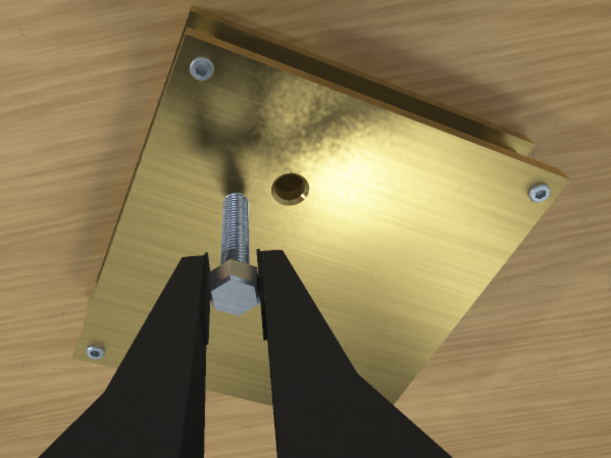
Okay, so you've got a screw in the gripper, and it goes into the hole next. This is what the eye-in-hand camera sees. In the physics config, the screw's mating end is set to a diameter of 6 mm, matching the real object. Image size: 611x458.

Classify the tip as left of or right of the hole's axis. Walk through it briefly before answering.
Tip at (235, 202), hole at (290, 189)
Gap along the axis ≈ 3.0 mm
Pushed straight in, it lands at (235, 195)
Its miss has a component of 54.8 px left
Scale that way ≈ 4.2 px/mm
Offset = 54.8 / 4.2 = 13.0 mm
=> left

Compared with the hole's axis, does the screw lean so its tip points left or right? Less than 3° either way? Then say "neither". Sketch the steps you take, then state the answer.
Tip at (235, 202)
30 mm back along its center line: (234, 292)
If it were straight, that would be at (238, 287)
The difference has a component of 4.7 px left
At about 5.24 px/mm, that's 4.7 / 5.24 = 0.9 mm
Its back end leans asin(0.9 / 30) = 2° that way, so its tip points right
=> neither

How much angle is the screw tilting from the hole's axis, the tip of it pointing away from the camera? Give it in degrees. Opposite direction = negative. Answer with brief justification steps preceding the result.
Tip at (235, 202)
30 mm back along its center line: (234, 292)
If it were straight, that would be at (238, 287)
The difference has a component of 4.2 px farther from the camera
At about 4.02 px/mm, that's 4.2 / 4.02 = 1.0 mm
Its back end leans asin(1.0 / 30) = 2° that way, so its tip points closer to the camera
=> -2
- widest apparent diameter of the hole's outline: 30 px
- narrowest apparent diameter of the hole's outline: 25 px
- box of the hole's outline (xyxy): [275, 176, 305, 202]
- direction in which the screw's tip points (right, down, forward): [-0.01, -0.55, 0.84]
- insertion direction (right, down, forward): [-0.03, -0.51, 0.86]
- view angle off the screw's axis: 35°
